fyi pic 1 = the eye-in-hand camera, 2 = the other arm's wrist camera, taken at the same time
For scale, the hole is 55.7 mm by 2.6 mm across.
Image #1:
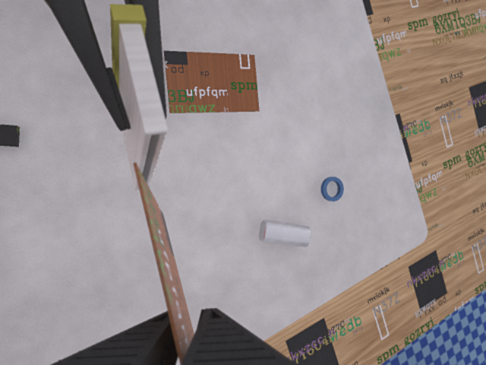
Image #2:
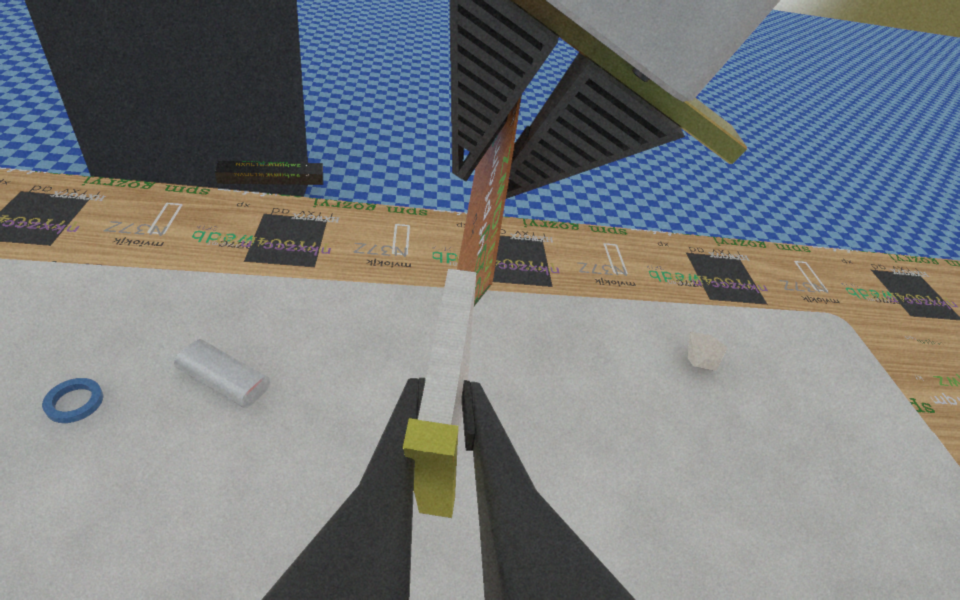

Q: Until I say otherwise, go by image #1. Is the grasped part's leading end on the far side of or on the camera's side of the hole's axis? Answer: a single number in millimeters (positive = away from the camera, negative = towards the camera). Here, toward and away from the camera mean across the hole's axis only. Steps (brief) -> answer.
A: Image #1: tip at [151, 194], hole at [147, 167]
Image #2: tip at [463, 318], hole at [460, 332]
Let g be the gap along the axis, d the offset away from image #1's camera, and s the offset to the right in image #1
s ≈ -0.9 mm
In image #1 it looks 9.9 mm out along the axis: 0.95 g + 0.3 d = 9.9
In image #2 it looks 4.3 mm out along the axis: 0.89 g - 0.46 d + 0.04 s = 4.3
Solving: g = 8.3 mm, d = 6.7 mm
So: 6.7
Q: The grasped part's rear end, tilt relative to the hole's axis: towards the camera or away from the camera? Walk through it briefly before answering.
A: If it were straight, the grasped part would be seen about 77° from end-on
It's seen about 68° from end-on
Its rear end leans 77 - 68 = 9° towards the camera, so its tip points away from the camera
So: towards
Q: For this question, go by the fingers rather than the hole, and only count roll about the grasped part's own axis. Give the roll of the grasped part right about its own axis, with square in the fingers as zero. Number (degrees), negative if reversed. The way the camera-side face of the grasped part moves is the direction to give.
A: 8
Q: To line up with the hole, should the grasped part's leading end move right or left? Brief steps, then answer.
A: Tip at [151, 194], hole at [147, 167]
Gap along the axis ≈ 8.3 mm
Pushed straight in, it lands at [146, 173]
Its miss has a component of 2.6 px left
Scale that way ≈ 2.79 px/mm
Offset = 2.6 / 2.79 = 0.9 mm
So: right
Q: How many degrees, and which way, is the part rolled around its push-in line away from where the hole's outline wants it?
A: 14° counterclockwise.
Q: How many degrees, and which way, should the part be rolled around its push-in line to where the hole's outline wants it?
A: 14° clockwise.
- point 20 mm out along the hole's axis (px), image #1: [160, 221]
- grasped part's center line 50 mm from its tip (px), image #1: [186, 335]
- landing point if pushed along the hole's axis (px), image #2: [459, 344]
